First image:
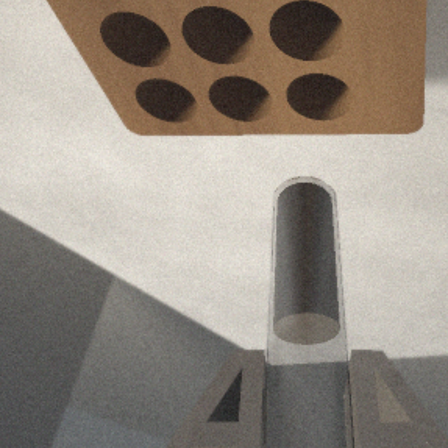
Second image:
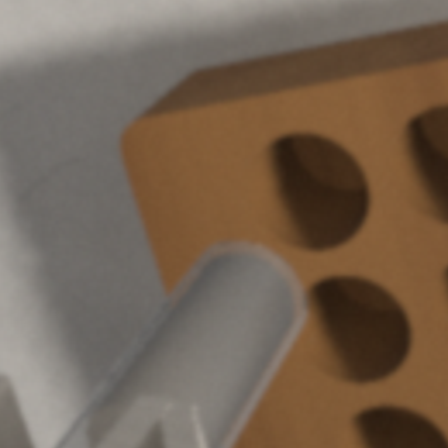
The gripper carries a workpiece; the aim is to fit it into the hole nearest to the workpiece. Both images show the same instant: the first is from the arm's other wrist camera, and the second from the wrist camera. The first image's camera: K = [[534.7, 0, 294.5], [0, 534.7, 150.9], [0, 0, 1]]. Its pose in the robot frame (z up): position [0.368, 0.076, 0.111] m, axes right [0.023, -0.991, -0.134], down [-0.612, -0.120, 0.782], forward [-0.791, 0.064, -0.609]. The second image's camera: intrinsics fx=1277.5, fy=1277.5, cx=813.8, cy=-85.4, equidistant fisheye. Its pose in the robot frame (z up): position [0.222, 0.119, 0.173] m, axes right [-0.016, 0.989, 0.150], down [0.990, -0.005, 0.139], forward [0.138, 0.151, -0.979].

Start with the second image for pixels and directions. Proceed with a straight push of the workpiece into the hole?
Not yet. Swing the workpiece's back end 8 degrees to the right and 7 degrees toward the top of the picture, pivoting on its leading end. Then guide it straight in.
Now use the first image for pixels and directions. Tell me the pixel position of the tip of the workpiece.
[304, 195]
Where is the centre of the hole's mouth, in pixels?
[319, 98]
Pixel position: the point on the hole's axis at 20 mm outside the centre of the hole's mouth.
[309, 166]
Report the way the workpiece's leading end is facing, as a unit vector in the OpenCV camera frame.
[0.00, -0.71, 0.71]
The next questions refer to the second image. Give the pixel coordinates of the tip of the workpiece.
[253, 289]
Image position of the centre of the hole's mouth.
[308, 192]
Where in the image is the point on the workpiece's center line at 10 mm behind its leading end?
[217, 341]
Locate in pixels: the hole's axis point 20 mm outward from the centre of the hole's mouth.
[269, 255]
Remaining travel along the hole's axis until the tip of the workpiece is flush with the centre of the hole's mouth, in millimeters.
27.8 mm
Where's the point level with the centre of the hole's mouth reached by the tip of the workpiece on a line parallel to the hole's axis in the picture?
[310, 197]
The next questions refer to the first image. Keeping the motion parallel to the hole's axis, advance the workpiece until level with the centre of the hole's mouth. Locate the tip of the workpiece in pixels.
[319, 96]
